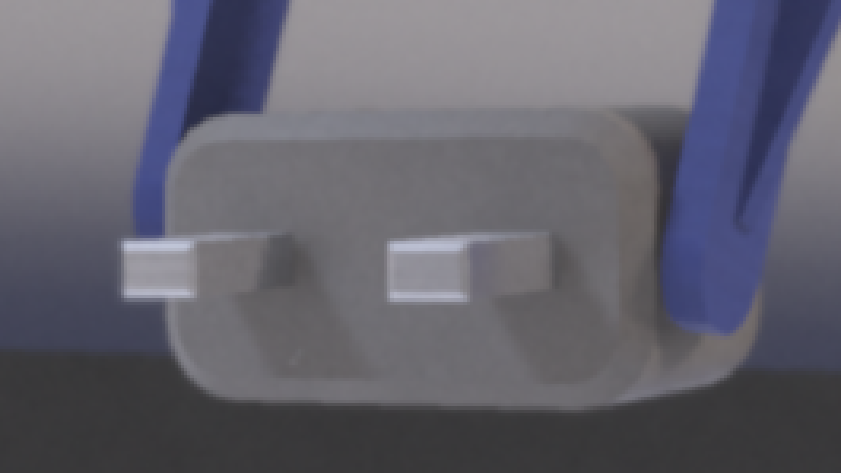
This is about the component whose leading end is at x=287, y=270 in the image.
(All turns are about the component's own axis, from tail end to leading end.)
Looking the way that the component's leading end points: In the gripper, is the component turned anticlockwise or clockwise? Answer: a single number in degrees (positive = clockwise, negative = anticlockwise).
6

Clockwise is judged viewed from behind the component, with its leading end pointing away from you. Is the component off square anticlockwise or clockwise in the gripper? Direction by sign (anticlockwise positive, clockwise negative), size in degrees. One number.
-6

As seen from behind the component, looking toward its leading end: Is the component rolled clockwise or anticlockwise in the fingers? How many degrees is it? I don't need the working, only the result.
clockwise, 6 deg

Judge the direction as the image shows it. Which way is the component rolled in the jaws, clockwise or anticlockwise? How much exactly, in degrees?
anticlockwise, 6 deg

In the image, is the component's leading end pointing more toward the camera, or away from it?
toward
